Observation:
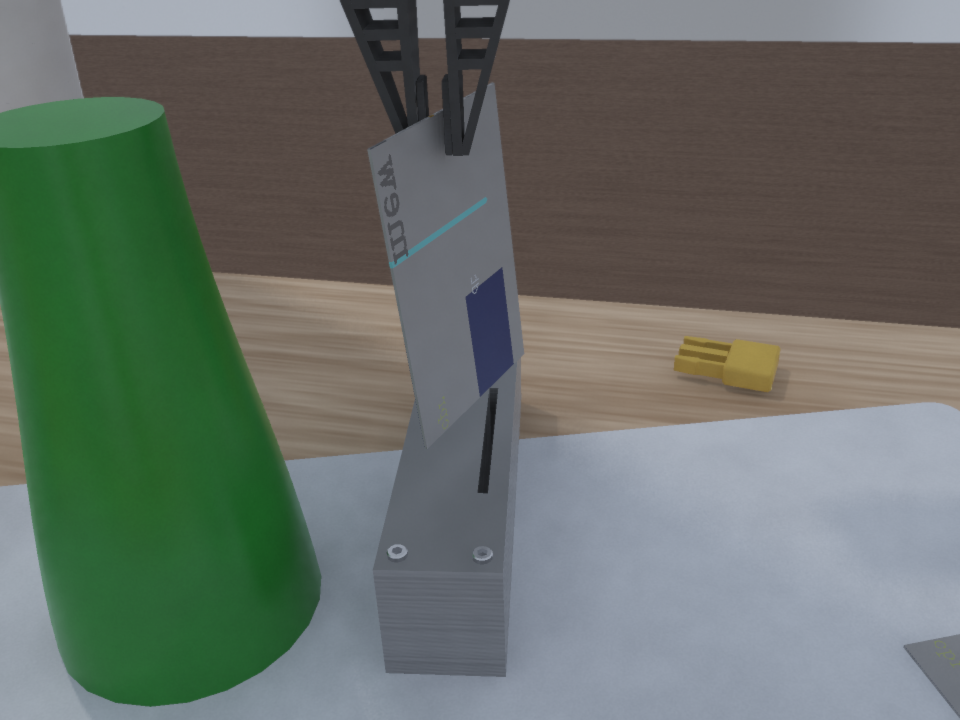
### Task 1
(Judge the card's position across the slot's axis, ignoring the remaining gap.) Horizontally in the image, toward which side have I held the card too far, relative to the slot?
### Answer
The left.
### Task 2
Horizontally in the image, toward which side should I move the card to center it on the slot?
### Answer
The right.
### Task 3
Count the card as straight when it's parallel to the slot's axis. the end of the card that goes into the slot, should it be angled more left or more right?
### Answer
left
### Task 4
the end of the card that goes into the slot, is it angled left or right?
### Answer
right
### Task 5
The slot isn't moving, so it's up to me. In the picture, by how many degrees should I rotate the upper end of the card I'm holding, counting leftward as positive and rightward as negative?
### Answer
-5°
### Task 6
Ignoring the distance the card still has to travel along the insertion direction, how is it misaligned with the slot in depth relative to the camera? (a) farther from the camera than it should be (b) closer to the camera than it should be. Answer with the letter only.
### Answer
b
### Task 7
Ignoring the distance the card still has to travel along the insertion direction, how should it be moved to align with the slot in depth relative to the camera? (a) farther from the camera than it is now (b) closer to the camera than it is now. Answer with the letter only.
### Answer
a
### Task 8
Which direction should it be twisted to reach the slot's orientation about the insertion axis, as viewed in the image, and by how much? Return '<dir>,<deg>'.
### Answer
counterclockwise,29
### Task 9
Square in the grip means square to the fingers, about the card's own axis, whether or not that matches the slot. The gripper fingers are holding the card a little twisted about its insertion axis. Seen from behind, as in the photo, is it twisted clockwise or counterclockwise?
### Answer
Clockwise
